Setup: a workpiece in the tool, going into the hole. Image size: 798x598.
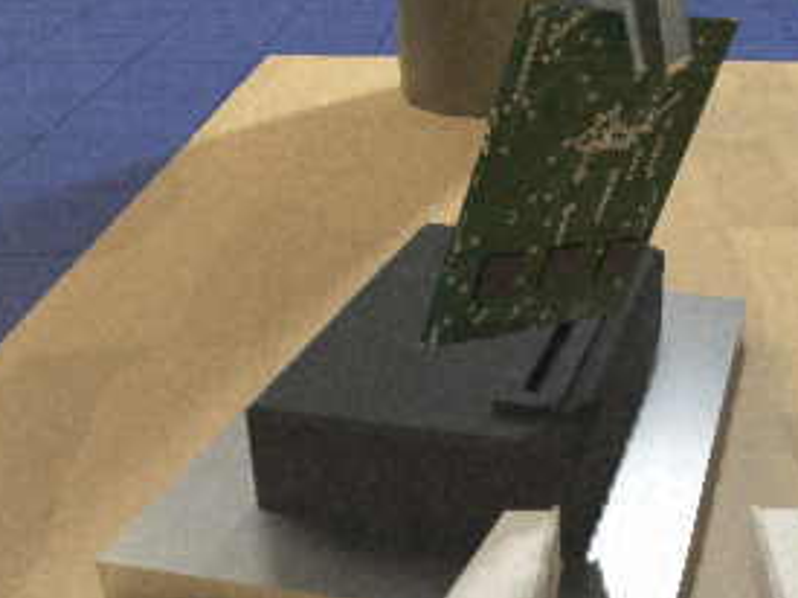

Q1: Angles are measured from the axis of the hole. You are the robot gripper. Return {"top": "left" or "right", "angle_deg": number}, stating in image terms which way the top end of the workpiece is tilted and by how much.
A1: {"top": "right", "angle_deg": 17.8}
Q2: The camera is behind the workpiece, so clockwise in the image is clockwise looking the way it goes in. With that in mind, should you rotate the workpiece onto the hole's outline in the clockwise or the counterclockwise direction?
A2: Rotate it in the counterclockwise direction.
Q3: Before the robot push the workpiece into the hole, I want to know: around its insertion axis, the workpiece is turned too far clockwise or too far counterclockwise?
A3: Too far clockwise
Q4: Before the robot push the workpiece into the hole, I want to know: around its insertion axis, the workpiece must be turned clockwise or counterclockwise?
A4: Counterclockwise
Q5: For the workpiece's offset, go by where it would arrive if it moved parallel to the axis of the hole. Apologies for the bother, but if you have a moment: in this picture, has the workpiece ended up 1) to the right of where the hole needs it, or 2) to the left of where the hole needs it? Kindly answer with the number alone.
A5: 2
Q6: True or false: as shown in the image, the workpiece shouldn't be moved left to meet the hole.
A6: True
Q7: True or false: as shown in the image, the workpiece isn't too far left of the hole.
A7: False
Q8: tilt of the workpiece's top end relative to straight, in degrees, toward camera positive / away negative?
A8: +6.1°
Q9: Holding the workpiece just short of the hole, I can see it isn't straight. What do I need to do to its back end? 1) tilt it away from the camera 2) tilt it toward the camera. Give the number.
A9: 1
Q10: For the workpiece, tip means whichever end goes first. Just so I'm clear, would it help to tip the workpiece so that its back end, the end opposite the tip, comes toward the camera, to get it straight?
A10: No
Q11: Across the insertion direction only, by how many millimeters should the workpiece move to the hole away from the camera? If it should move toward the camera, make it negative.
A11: +22.1 mm
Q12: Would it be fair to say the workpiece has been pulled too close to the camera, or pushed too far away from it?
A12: pulled
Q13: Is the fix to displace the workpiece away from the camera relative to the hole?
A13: Yes
